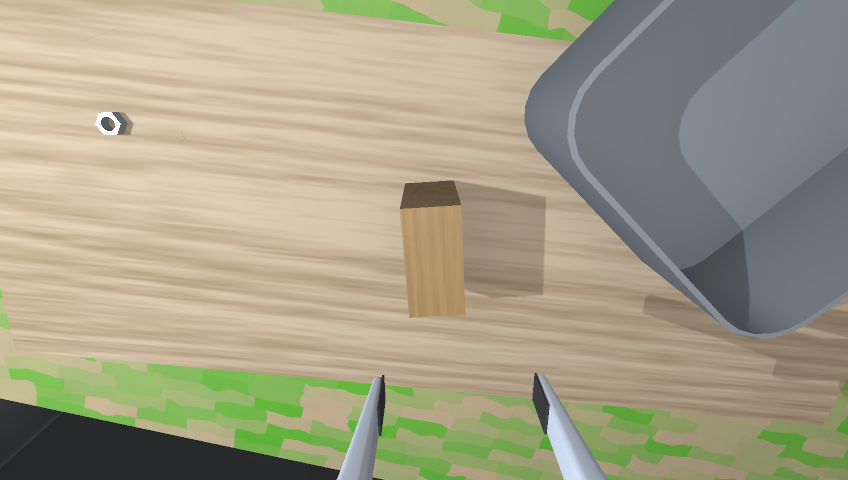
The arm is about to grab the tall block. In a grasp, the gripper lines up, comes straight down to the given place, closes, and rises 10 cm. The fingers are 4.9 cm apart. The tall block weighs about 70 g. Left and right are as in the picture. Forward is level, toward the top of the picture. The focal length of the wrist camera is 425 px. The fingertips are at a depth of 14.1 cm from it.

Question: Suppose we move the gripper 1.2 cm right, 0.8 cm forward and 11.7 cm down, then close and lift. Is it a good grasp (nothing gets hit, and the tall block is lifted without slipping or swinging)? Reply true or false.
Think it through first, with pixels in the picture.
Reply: Open fingertips: [423, 243] and [506, 242]
Their height above the table: 3.3 cm
Way in: a finger hits the tall block at [422, 252].
Answer: false

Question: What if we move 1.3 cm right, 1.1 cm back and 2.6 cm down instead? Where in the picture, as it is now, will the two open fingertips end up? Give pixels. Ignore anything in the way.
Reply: [424, 367] and [547, 366]

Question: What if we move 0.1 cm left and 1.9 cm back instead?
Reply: [383, 432] and [524, 431]

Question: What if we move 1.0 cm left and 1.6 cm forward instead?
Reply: [351, 346] and [505, 344]

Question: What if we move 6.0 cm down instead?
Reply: [396, 301] and [502, 300]
